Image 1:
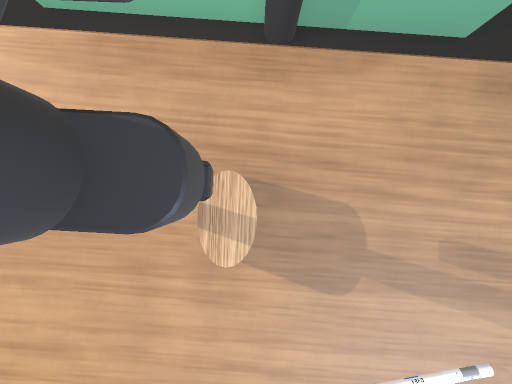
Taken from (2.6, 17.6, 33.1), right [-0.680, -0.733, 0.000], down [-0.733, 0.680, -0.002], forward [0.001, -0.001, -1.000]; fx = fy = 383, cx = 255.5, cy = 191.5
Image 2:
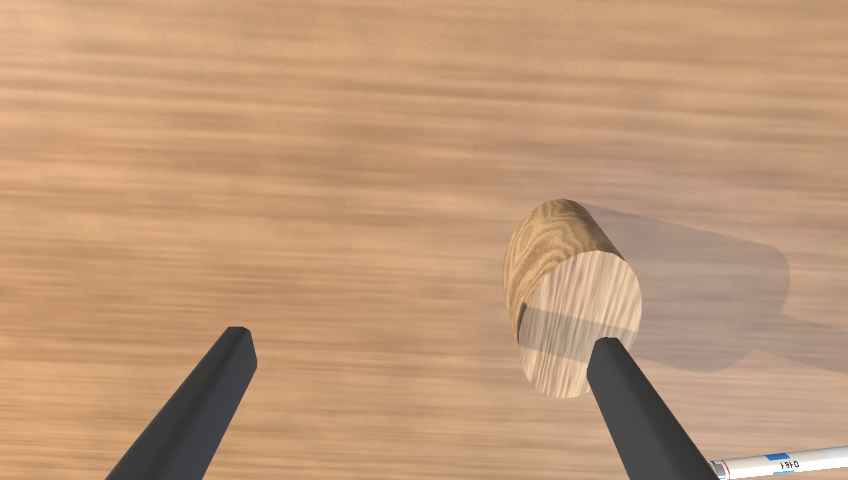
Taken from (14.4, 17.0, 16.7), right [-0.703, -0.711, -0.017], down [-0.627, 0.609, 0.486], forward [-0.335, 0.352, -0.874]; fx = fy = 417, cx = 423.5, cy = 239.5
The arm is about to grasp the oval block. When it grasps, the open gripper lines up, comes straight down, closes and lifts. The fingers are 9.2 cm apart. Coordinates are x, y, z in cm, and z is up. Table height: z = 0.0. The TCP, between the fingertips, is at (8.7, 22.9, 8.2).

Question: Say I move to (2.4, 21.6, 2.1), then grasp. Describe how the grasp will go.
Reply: It's held firmly, and lifts cleanly.

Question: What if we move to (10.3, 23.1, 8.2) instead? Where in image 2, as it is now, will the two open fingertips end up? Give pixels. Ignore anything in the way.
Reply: (199, 318) and (549, 328)

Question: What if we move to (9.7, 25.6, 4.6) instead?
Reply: (225, 299) and (477, 306)

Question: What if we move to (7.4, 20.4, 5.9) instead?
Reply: (360, 273) and (654, 282)
